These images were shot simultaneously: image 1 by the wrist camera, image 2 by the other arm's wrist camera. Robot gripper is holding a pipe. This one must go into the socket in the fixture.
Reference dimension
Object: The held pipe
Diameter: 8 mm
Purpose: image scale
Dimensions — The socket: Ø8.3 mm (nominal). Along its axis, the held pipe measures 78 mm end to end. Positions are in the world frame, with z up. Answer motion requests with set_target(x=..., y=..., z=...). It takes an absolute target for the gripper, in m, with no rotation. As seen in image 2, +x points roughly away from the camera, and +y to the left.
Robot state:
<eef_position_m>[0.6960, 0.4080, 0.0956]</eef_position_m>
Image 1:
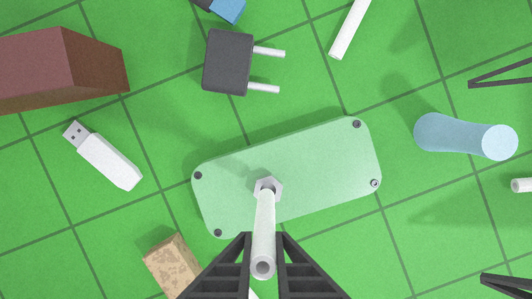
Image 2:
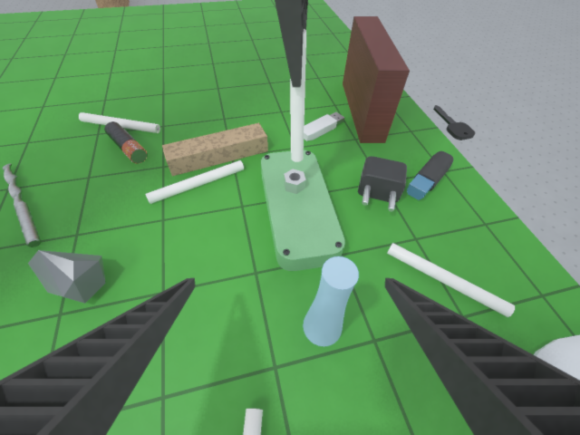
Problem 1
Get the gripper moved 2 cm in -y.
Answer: set_target(x=0.6960, y=0.3880, z=0.0956)
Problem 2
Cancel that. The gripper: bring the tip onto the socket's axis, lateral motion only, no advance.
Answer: set_target(x=0.6952, y=0.4089, z=0.0956)
